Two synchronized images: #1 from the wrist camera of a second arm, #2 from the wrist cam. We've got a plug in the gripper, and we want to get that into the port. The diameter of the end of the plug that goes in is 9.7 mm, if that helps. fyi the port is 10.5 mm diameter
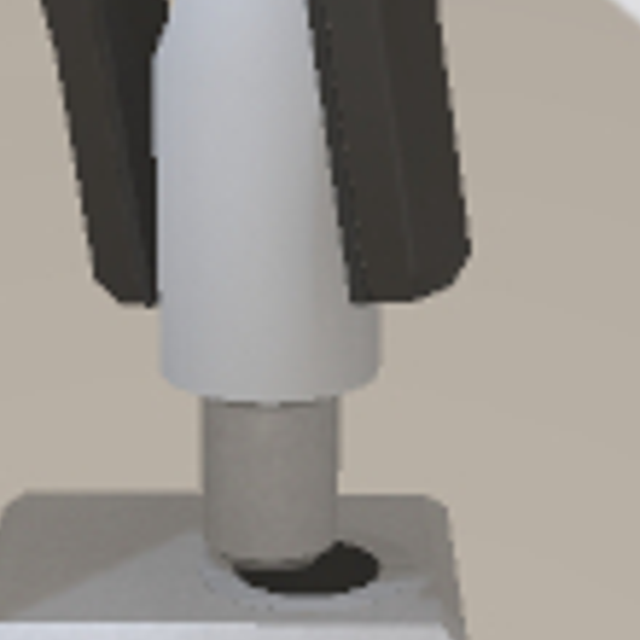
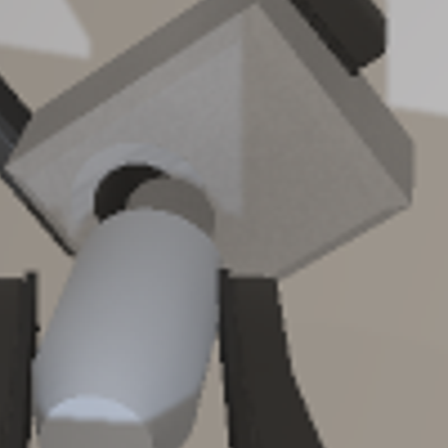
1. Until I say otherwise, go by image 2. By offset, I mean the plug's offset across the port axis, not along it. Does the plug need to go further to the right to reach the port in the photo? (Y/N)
N
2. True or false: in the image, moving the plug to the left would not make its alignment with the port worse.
True
